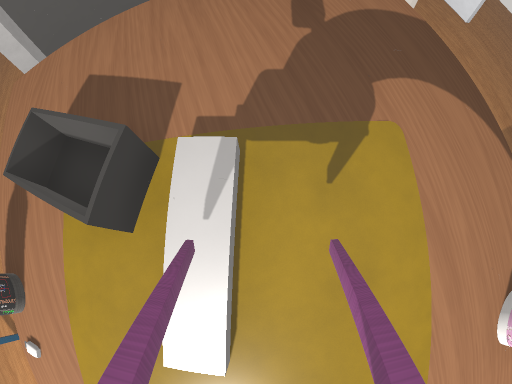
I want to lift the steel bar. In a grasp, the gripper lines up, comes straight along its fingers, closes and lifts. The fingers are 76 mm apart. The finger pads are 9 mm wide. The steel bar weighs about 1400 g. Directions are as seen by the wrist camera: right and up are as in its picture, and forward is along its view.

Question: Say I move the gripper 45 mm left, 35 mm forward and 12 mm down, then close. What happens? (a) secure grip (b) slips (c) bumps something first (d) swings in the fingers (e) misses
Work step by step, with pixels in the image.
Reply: Open fingertips: [149, 248] and [251, 252]
Their height above the table: 9 mm
Way in: clear.
The fingers overlap it by 23 mm from their tips.
Width at the pads: 43 mm
Once gripped, the pads press on it head-on.
Weight: about 1400 g
Center of mass: [200, 255]
The pads can hold that.
Answer: a
